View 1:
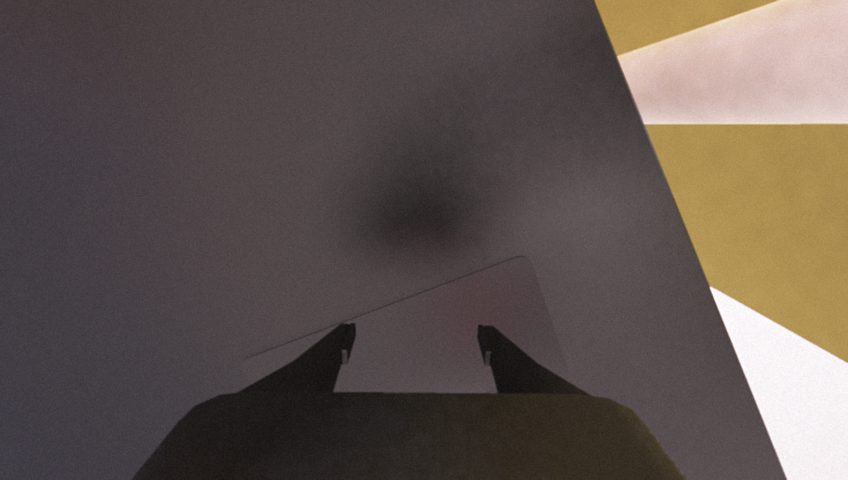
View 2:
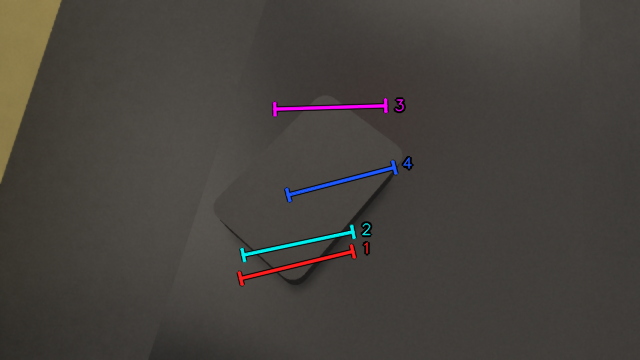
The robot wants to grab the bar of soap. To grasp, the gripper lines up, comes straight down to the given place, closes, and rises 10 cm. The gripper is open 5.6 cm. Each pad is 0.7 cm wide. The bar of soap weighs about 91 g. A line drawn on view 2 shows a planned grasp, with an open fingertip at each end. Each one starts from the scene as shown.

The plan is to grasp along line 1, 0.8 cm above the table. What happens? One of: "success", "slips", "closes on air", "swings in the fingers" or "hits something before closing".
slips

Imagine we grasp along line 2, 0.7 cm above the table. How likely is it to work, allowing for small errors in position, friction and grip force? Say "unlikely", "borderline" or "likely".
unlikely

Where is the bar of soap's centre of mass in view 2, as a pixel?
[310, 188]
